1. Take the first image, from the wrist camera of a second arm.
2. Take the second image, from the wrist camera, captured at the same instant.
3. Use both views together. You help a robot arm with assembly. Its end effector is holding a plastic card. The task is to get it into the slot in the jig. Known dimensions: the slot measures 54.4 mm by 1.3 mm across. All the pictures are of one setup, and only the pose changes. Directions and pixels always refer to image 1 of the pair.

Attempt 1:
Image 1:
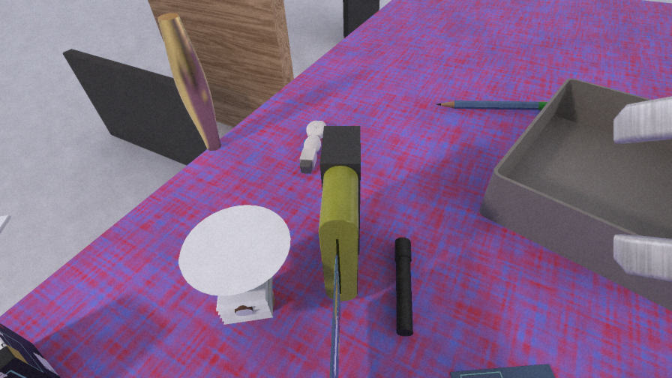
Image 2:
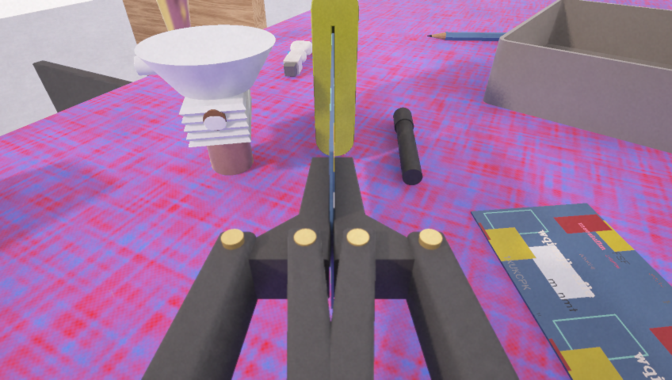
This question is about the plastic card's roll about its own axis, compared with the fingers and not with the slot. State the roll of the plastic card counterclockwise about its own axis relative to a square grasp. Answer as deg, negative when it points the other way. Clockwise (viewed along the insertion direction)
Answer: 0
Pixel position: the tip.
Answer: (338, 284)
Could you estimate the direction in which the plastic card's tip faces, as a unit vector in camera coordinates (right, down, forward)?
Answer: [0.04, -0.71, 0.71]

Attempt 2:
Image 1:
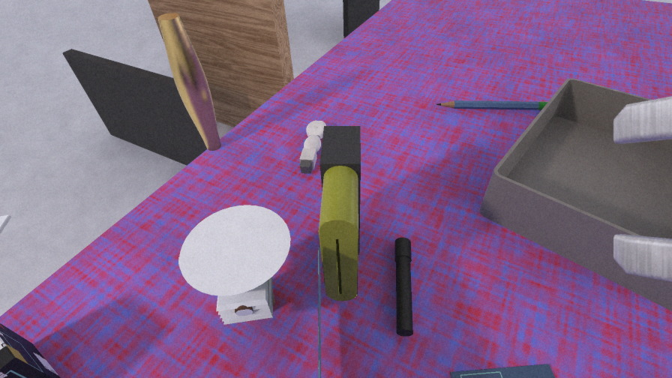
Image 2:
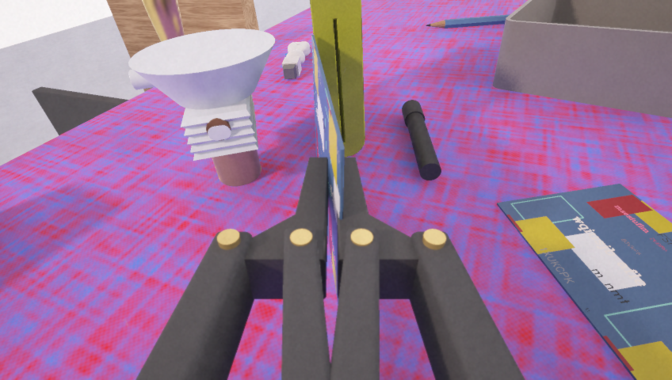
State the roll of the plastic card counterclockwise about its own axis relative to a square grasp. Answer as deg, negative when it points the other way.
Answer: 0
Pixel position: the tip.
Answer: (319, 275)
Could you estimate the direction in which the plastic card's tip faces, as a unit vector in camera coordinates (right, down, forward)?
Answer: [-0.04, -0.71, 0.71]

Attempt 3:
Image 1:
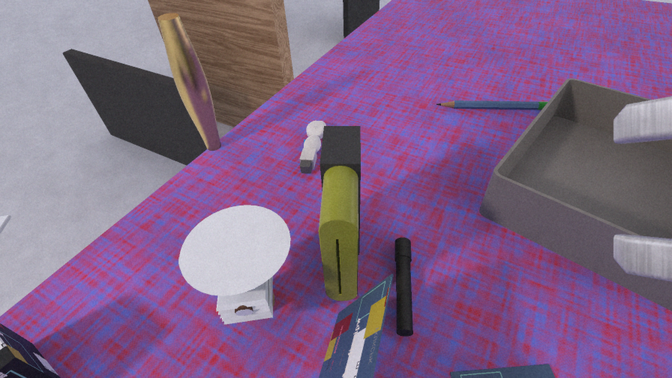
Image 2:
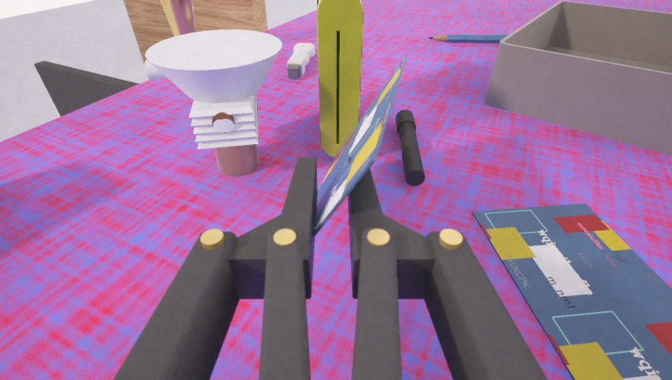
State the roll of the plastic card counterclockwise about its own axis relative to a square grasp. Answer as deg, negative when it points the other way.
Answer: -30
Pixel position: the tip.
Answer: (363, 295)
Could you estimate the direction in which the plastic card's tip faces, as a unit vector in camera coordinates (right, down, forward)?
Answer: [0.28, -0.63, 0.72]
